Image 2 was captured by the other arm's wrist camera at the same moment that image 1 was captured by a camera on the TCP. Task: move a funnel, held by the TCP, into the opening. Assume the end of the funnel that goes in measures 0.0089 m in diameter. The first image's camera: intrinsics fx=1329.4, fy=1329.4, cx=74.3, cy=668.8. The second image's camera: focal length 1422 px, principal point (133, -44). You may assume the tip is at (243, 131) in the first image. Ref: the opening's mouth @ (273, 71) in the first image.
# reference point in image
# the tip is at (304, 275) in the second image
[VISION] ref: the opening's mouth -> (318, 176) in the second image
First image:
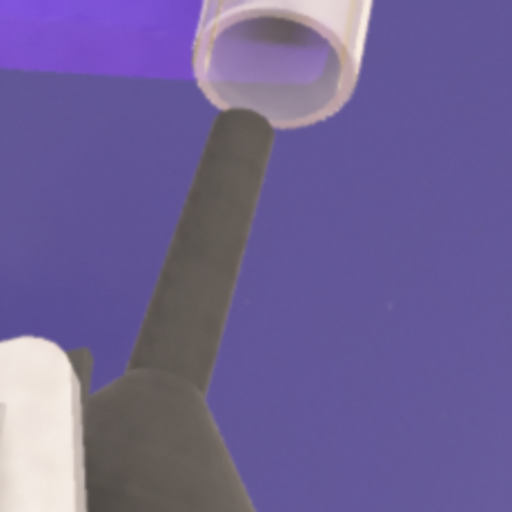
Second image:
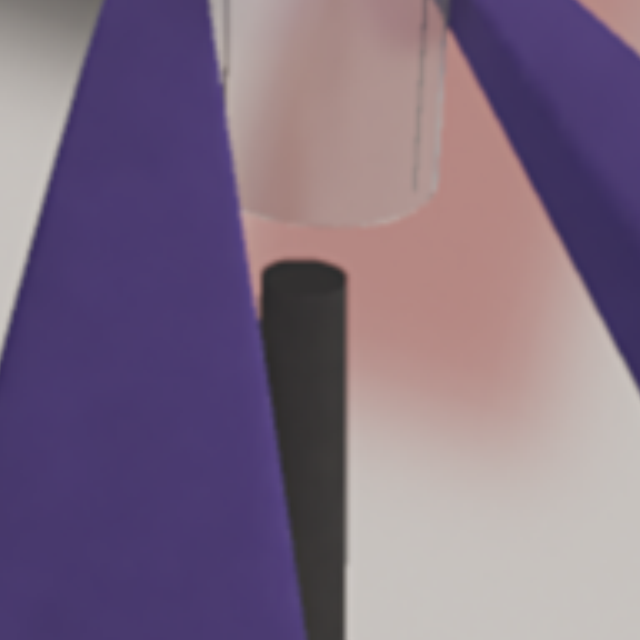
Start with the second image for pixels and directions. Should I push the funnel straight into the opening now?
Not yet. Tilt the funnel's back end 4.0° further from the camera, pivoting on its tip. Then guide it straight in.
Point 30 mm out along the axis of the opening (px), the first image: (225, 295)
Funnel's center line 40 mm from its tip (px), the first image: (148, 438)
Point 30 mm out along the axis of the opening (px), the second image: (306, 494)
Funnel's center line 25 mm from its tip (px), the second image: (297, 550)
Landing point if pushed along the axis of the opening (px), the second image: (307, 186)
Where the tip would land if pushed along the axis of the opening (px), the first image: (255, 75)
